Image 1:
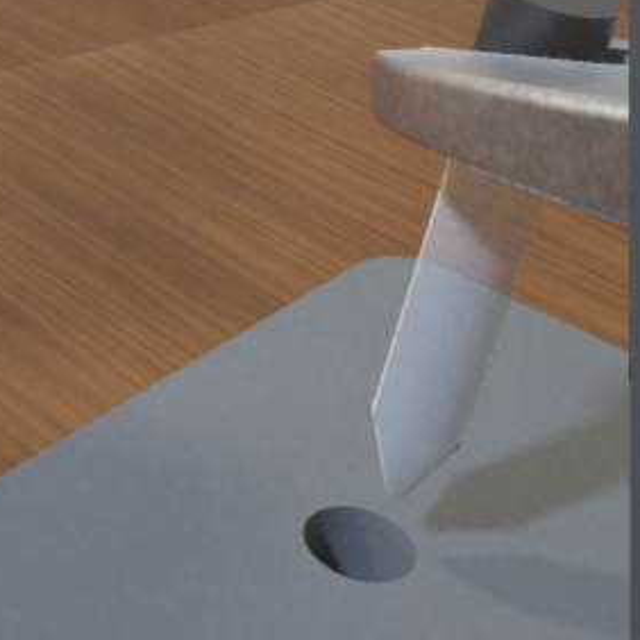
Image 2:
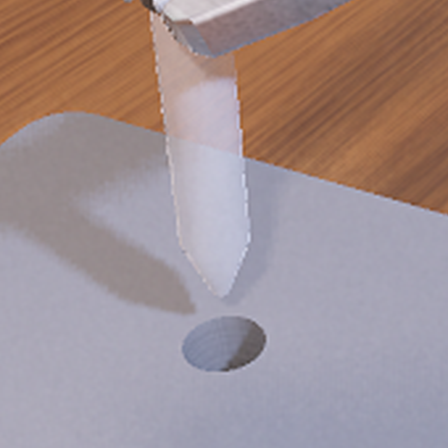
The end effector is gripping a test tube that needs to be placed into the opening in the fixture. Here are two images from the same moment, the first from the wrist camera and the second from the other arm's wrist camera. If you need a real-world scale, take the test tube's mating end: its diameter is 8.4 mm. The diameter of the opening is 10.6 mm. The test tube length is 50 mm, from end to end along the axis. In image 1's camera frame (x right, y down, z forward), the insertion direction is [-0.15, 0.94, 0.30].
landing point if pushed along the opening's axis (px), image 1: (381, 551)
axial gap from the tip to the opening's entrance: 6.8 mm
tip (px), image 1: (396, 488)
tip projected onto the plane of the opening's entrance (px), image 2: (229, 332)
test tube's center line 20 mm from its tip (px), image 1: (455, 305)
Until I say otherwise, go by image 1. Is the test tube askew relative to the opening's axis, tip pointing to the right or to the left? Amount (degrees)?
4° left
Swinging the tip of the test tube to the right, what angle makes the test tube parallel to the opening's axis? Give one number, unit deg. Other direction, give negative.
4
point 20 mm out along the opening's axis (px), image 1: (403, 354)
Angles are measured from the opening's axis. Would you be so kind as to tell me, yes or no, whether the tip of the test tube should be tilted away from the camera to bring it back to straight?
No
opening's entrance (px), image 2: (224, 343)
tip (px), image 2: (220, 291)
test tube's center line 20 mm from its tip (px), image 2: (205, 148)
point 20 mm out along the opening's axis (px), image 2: (195, 214)
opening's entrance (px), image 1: (359, 543)
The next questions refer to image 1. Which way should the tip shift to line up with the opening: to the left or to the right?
left
